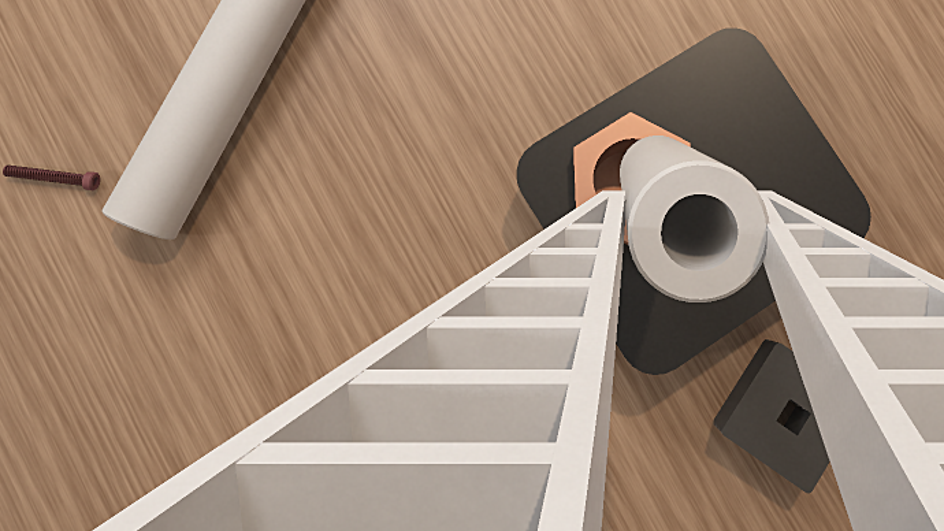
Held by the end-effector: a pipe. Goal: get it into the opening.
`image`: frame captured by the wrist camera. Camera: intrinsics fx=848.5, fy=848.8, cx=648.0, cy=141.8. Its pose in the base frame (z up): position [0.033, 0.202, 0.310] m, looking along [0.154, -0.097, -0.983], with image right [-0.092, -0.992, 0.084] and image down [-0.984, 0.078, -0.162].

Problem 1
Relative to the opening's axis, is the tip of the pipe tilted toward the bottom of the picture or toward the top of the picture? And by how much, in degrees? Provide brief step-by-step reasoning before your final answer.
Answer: Tip at (657, 173)
50 mm back along its center line: (668, 189)
If it were straight, that would be at (677, 147)
The difference has a component of 41.6 px toward the bottom of the picture
At about 4.1 px/mm, that's 41.6 / 4.1 = 10.1 mm
Its tail end leans asin(10.1 / 50) = 12° that way, so its tip points toward the top of the picture
So: 12° up
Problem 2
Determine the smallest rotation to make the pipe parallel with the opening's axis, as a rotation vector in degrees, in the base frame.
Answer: [3, 11, 0]
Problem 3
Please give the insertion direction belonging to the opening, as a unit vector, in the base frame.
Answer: [0.00, 0.00, -1.00]
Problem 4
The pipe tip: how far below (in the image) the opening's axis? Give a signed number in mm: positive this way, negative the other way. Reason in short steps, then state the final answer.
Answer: Tip at (657, 173), opening at (633, 178)
Gap along the axis ≈ 3.8 mm
Pushed straight in, it lands at (656, 174)
Its miss has a component of 4.2 px toward the top of the picture
Scale that way ≈ 3.27 px/mm
Offset = 4.2 / 3.27 = 1.3 mm
So: -1.3
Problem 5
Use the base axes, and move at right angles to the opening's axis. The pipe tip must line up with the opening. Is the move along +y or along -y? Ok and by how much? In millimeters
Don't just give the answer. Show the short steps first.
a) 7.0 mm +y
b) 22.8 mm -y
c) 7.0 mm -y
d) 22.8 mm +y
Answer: Move right ≈ -6.9 mm, along [-0.09, -1.00, 0.00]
Move toward the bottom of the picture ≈ 1.3 mm, along [-1.00, 0.09, 0.00]
y: -6.9 × -1.0 + 1.3 × 0.09 = 7.0 mm
So: a
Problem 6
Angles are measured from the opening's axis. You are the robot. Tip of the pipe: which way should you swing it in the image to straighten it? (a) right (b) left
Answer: b
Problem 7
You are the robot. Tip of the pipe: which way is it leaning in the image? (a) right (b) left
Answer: a
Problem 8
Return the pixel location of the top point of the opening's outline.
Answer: (634, 138)
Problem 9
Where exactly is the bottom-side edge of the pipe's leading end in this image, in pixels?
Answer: (657, 210)
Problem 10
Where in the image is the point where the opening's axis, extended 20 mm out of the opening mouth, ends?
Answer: (638, 170)
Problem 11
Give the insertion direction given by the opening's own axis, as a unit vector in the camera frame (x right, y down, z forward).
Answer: [-0.08, 0.16, 0.98]
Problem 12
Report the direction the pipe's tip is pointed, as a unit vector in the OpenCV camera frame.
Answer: [-0.04, -0.04, 1.00]
